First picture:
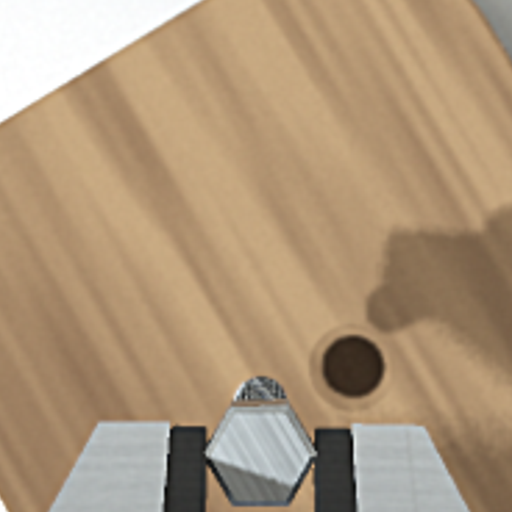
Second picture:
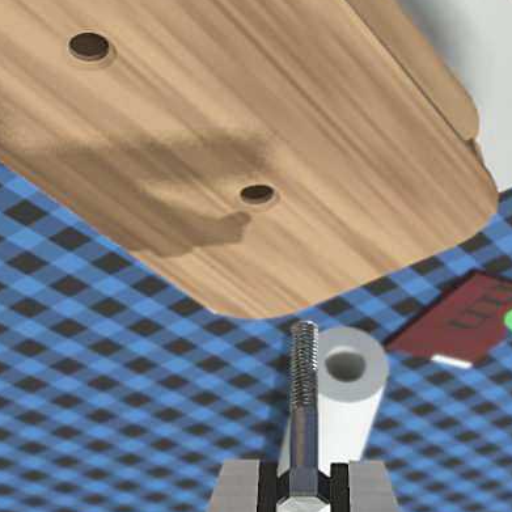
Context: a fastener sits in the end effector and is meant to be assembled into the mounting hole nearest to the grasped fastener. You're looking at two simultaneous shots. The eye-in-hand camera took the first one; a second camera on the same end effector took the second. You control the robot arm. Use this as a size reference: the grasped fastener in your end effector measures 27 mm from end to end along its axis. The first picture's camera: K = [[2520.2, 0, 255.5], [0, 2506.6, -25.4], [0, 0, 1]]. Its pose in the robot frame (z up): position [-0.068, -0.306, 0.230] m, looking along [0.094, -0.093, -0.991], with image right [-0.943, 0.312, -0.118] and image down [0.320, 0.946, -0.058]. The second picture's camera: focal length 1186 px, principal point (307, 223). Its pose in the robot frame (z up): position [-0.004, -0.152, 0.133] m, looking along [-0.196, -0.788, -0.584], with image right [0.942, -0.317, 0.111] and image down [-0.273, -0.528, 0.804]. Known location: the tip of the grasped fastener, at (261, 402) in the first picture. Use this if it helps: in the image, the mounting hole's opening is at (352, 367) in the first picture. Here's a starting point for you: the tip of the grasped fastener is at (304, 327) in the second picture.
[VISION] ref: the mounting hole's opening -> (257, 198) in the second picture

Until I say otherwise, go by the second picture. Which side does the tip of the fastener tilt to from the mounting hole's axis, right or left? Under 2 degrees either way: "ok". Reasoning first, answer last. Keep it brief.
Tip at (304, 327)
20 mm back along its center line: (304, 455)
If it were straight, that would be at (321, 455)
The difference has a component of 17.2 px left
At about 7.52 px/mm, that's 17.2 / 7.52 = 2.3 mm
Its tail end leans asin(2.3 / 20) = 7° that way, so its tip points right
Answer: Right
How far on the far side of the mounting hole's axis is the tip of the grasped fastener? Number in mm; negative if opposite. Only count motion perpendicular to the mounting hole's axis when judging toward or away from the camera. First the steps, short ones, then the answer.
Tip at (304, 327), mounting hole at (257, 198)
Gap along the axis ≈ 23.9 mm
Pushed straight in, it lands at (287, 195)
Its miss has a component of 0.3 px toward the camera
Scale that way ≈ 3.91 px/mm
Offset = 0.3 / 3.91 = 0.1 mm
Answer: -0.1
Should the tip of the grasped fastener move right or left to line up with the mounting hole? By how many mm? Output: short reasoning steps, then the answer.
Tip at (304, 327), mounting hole at (257, 198)
Gap along the axis ≈ 23.9 mm
Pushed straight in, it lands at (287, 195)
Its miss has a component of 30.7 px right
Scale that way ≈ 6.46 px/mm
Offset = 30.7 / 6.46 = 4.8 mm
Answer: 4.8 mm left
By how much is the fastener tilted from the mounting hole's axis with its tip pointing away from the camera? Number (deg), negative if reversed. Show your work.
If it were straight, the fastener would be seen about 59° from end-on
It's seen about 58° from end-on
Its tail end leans 59 - 58 = 1° toward the camera, so its tip points away from the camera
Answer: +1
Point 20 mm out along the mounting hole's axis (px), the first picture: (330, 393)
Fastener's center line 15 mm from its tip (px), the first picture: (260, 430)
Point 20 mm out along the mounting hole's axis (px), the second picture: (269, 308)
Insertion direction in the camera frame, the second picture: [-0.11, -0.80, 0.58]
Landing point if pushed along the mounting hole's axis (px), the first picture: (294, 370)
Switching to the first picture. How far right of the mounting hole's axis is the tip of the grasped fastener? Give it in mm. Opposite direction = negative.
-4.7
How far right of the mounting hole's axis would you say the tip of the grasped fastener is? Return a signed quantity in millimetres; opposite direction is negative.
-4.7
